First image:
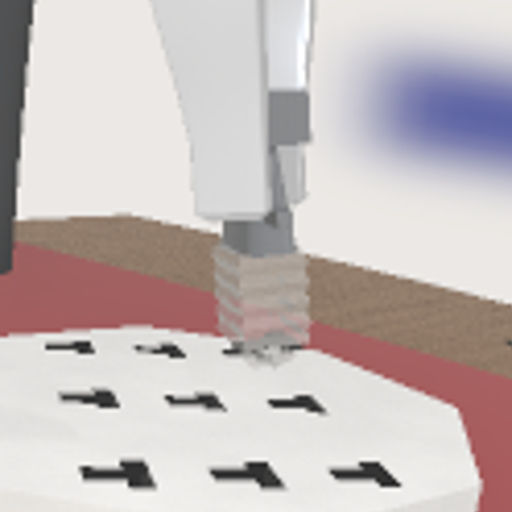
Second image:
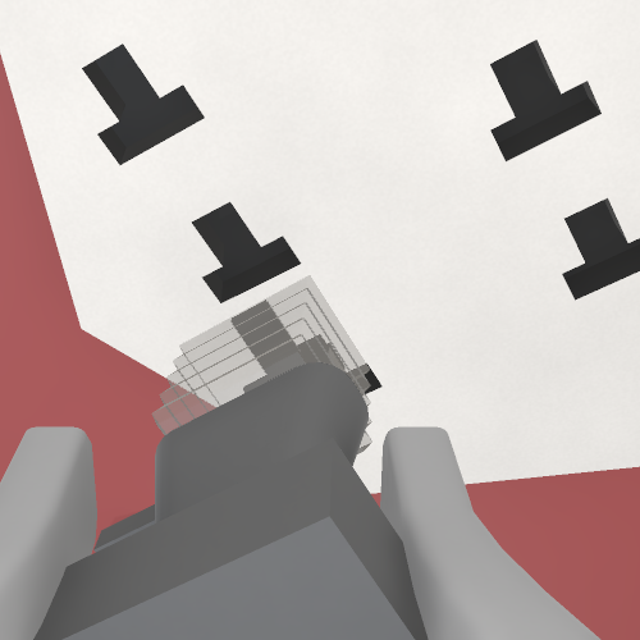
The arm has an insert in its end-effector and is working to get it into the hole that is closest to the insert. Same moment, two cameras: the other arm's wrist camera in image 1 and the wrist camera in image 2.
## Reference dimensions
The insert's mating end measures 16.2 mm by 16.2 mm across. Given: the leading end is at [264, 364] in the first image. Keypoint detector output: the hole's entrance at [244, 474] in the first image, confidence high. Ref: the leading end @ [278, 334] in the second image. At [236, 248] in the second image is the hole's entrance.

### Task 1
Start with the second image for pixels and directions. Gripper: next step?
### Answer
Swing the insert's back end 5° right and 9° away from the camera, pivoting on its leading end. Move the insert 8 mm left. Then guide it straight in.
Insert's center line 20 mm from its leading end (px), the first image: [260, 291]
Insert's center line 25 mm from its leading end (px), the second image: [264, 411]
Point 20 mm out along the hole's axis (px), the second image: [231, 305]
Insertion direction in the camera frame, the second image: [0.00, -0.51, 0.86]
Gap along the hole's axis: 29 mm
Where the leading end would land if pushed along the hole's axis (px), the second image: [278, 249]
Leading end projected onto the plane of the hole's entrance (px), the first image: [251, 464]

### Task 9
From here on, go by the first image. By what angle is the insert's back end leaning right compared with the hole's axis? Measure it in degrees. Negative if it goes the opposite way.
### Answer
-10

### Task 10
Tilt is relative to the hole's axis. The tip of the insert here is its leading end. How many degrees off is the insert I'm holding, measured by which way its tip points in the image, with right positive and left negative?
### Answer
10°

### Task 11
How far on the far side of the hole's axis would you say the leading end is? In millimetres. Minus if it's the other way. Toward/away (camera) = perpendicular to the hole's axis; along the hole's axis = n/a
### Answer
8
